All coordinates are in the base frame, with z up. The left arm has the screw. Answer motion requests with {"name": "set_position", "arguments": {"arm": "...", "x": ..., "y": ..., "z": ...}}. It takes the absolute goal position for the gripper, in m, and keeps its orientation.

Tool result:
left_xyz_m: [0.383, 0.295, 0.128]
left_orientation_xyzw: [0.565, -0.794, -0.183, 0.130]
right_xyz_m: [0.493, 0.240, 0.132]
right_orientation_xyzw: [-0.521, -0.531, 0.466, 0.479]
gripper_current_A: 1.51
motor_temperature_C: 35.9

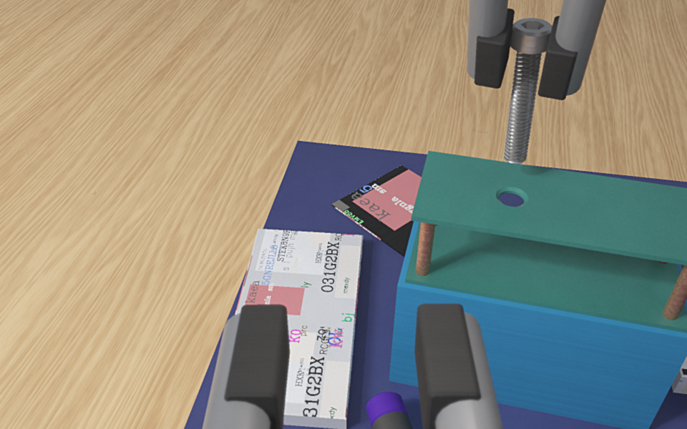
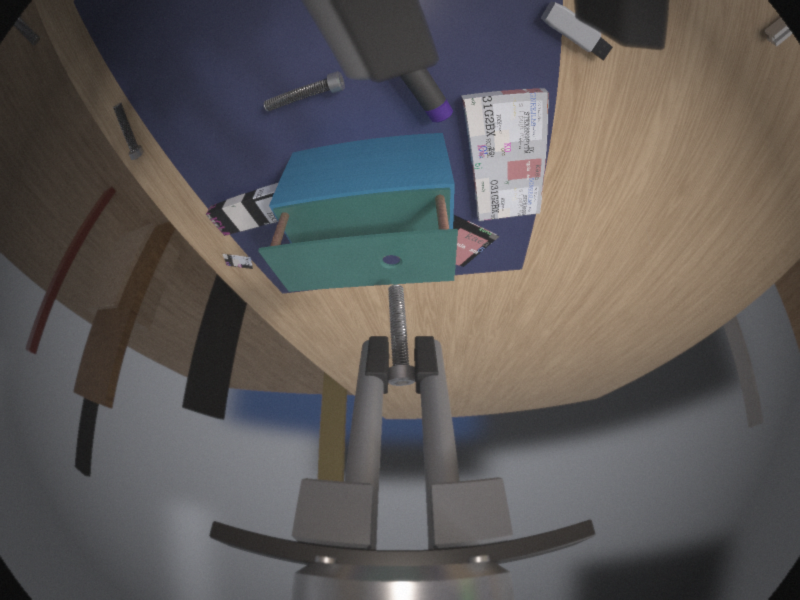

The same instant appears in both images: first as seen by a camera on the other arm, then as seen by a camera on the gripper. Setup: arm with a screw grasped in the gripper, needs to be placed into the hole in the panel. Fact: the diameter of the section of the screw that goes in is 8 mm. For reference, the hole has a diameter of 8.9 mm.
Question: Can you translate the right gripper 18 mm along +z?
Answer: {"name": "set_position", "arguments": {"arm": "right", "x": 0.493, "y": 0.240, "z": 0.150}}
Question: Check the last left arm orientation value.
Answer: [0.565, -0.794, -0.183, 0.130]
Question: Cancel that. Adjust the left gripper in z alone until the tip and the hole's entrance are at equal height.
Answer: {"name": "set_position", "arguments": {"arm": "left", "x": 0.383, "y": 0.295, "z": 0.119}}
